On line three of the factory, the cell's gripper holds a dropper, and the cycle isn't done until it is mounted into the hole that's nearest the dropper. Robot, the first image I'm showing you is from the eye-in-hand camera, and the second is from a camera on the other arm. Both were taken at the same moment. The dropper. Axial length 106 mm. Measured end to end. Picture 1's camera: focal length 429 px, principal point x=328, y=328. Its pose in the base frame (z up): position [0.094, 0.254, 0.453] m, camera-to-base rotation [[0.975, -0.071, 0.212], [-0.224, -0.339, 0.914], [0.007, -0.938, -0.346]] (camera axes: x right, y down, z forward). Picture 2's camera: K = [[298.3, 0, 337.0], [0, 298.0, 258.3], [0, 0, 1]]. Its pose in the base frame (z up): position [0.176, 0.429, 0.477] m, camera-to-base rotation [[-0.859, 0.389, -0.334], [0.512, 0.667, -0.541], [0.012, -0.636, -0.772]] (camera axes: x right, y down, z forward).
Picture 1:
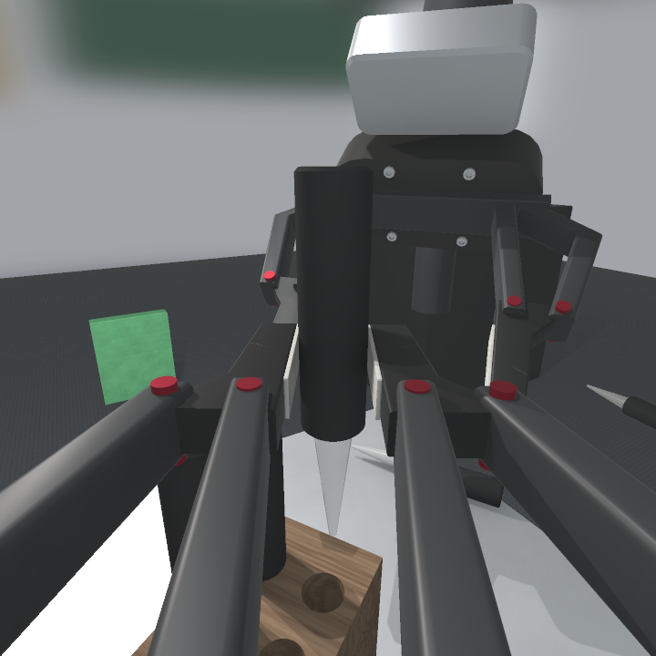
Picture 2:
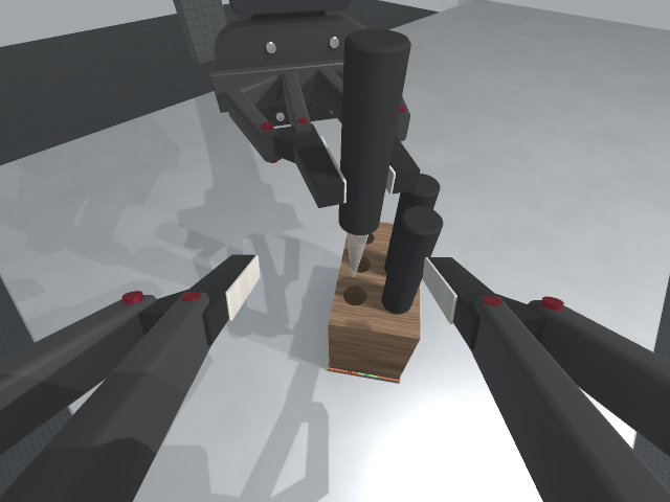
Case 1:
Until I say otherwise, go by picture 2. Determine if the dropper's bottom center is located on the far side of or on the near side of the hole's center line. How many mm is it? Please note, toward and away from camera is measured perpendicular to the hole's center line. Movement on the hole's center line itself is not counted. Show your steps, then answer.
Picture 2: bottom at x=353, y=275, hole at x=355, y=295
Picture 1: bottom at x=332, y=533, hole at x=323, y=591
Let g be the gap along the axis, d the offset away from picture 2's camera, and s the offset to the right in picture 2
s ≈ -2.1 mm
In picture 2 it looks 10.6 mm out along the axis: 0.54 g + 0.84 d + 0.01 s = 10.6
In picture 1 it looks 15.2 mm out along the axis: 0.62 g - 0.71 d + 0.33 s = 15.2
Solving: g = 23.1 mm, d = -2.2 mm
So: 2.2 mm to the near side

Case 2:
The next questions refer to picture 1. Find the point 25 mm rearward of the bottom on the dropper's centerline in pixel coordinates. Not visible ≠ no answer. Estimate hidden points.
x=332, y=466

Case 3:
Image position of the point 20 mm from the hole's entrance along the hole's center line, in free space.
x=323, y=544

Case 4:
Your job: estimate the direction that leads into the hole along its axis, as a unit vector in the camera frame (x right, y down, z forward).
[-0.01, 0.94, 0.35]

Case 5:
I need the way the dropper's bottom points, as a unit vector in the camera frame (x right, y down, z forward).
[0.00, 0.94, 0.34]

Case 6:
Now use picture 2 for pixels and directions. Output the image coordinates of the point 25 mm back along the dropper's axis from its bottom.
x=356, y=244

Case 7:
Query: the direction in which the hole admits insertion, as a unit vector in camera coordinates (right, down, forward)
[-0.01, 0.64, 0.77]

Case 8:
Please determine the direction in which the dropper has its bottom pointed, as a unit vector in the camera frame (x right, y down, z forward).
[-0.02, 0.64, 0.77]

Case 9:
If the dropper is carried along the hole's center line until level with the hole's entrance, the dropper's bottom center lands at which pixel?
x=351, y=298

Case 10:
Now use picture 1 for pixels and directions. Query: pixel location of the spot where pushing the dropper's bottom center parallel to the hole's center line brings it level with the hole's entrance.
x=332, y=588

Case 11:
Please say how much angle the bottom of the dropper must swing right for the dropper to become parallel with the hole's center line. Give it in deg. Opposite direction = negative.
-1

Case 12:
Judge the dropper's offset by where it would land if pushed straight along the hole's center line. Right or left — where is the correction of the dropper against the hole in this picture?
Left

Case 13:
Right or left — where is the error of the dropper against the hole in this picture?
Right
